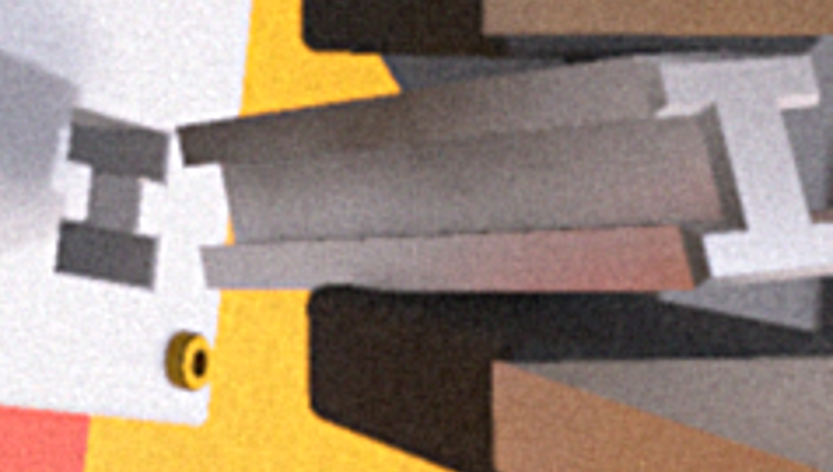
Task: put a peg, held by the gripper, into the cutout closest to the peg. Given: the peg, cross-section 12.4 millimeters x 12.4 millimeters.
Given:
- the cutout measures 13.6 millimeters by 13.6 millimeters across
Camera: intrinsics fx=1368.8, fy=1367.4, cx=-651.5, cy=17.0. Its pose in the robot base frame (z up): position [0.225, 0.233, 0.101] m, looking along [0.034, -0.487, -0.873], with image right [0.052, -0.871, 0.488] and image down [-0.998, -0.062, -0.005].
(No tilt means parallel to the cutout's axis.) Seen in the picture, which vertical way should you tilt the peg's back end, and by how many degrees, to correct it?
Down, 9°
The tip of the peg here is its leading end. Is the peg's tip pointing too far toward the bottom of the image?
Yes
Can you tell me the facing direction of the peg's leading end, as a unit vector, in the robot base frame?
[-0.17, -0.28, -0.94]
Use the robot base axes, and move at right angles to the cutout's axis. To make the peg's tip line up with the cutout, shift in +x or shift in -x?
-x
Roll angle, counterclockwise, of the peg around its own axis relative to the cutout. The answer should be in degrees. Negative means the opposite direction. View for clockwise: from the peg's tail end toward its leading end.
12
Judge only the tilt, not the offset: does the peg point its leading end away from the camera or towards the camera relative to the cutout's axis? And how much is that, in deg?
17 degrees away
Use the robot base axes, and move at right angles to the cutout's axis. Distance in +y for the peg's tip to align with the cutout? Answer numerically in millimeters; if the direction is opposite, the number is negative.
1
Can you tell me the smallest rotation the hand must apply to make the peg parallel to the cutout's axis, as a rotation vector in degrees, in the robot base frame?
[17, -10, 0]
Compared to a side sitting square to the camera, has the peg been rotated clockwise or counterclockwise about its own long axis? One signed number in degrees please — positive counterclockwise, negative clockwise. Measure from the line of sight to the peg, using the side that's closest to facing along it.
0
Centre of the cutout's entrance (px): (115, 199)
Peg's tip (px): (250, 201)
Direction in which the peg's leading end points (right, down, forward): [-0.22, 0.19, 0.96]
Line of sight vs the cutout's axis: 59 degrees
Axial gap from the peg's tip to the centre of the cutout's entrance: 10 mm
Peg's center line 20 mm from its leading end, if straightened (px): (582, 237)
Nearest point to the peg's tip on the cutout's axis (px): (246, 214)
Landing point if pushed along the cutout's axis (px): (119, 187)
